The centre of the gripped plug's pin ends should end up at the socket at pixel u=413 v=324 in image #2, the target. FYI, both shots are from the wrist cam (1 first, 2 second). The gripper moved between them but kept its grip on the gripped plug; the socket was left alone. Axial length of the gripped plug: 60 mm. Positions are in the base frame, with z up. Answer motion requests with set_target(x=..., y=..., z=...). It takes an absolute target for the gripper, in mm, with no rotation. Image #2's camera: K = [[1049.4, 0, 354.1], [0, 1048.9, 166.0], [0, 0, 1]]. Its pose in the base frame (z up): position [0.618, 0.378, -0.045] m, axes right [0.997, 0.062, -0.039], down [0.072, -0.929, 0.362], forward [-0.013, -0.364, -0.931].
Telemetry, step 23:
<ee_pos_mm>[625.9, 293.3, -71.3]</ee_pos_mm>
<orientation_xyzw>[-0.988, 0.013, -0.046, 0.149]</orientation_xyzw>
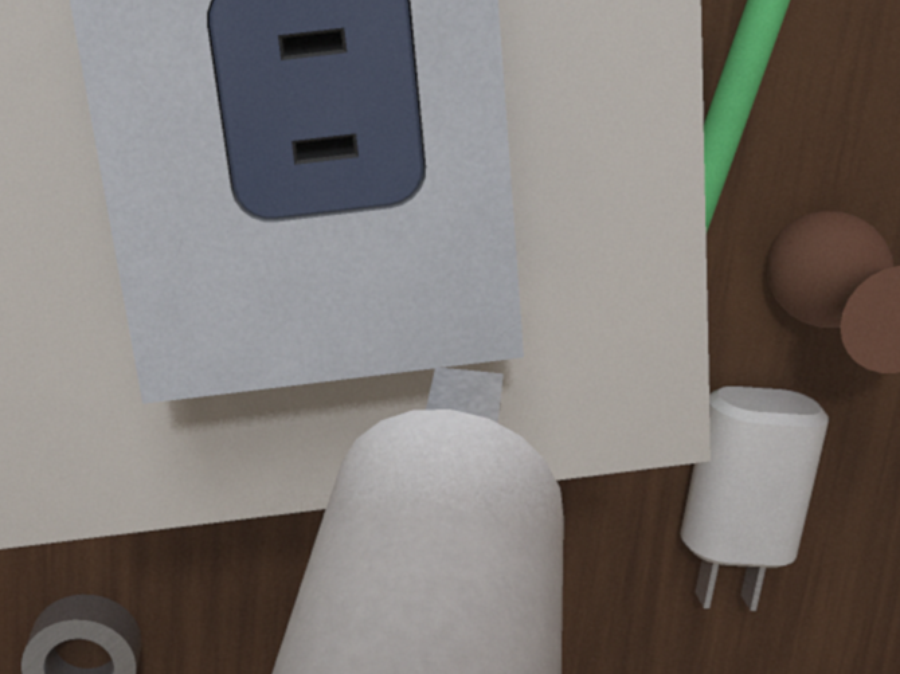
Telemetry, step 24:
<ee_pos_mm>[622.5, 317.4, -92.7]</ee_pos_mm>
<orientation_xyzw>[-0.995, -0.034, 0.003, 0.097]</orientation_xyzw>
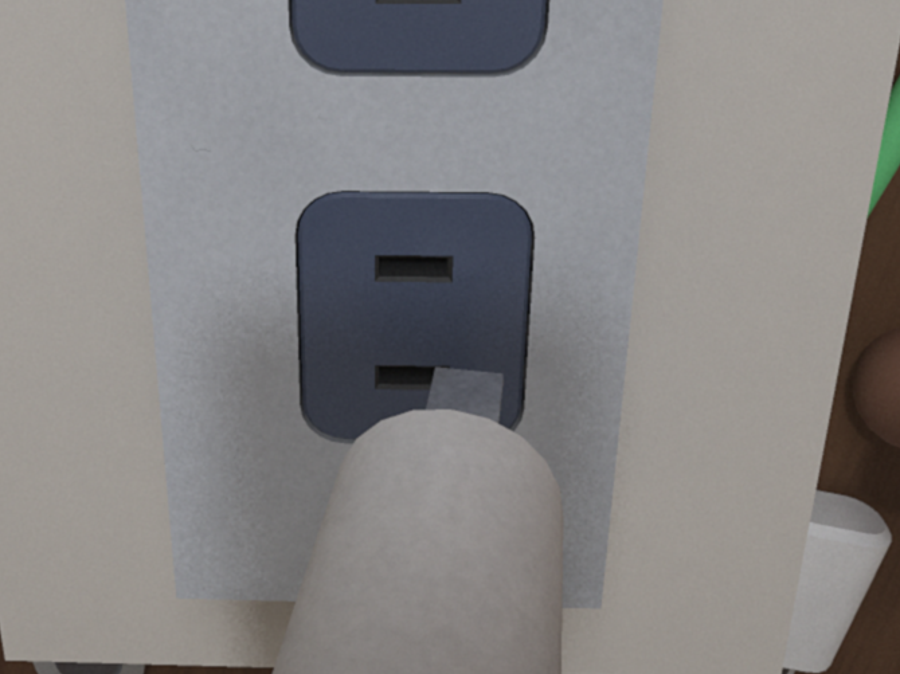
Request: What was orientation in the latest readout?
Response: [-0.995, -0.034, 0.003, 0.097]
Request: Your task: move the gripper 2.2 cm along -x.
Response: set_target(x=600.5, y=317.4, z=-92.7)
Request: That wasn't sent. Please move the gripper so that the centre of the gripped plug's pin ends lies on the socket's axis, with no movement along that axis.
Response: set_target(x=617.0, y=323.2, z=-92.7)
